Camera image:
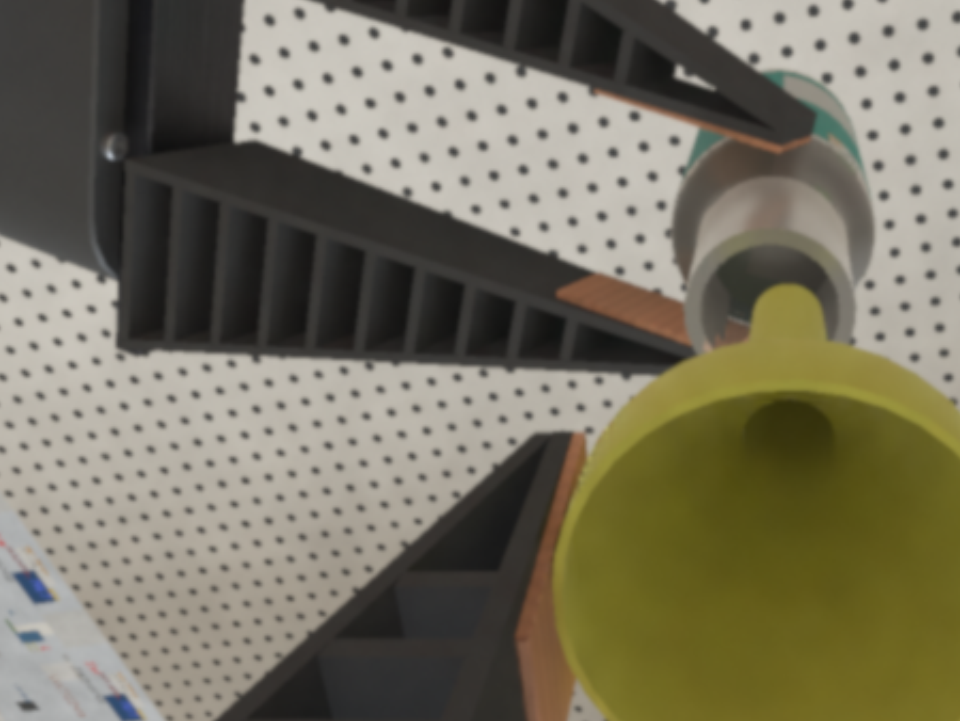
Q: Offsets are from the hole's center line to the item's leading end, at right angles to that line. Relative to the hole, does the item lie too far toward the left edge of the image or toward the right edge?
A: It lies too far toward the right edge.

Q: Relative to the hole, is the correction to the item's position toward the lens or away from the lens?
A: Away from the lens
